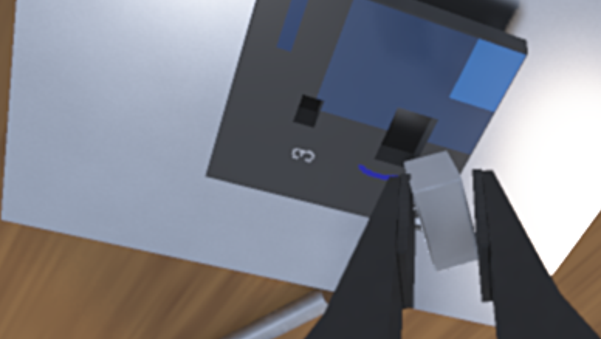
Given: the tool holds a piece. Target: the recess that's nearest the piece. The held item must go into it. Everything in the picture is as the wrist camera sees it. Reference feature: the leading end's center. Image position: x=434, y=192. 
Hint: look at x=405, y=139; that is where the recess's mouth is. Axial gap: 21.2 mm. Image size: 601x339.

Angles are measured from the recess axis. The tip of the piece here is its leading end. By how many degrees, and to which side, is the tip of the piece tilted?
6° to the left
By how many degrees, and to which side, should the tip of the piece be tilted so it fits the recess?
6° to the right
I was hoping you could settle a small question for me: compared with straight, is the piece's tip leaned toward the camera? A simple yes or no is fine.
No
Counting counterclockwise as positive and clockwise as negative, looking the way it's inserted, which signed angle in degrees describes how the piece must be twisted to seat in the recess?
-34°
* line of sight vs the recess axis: 41°
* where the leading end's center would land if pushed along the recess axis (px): x=436, y=128
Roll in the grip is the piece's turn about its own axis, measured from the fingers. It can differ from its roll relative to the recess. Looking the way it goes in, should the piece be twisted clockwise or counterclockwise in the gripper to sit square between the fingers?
It should be twisted clockwise in the gripper.
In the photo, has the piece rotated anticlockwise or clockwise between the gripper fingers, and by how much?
It has rotated 10° anticlockwise between the fingers.
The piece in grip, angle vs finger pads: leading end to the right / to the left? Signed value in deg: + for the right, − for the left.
-7
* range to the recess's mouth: 18.5 cm
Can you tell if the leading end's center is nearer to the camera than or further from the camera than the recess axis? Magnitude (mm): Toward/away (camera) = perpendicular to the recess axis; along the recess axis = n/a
4 mm nearer
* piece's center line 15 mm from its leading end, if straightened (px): x=433, y=245
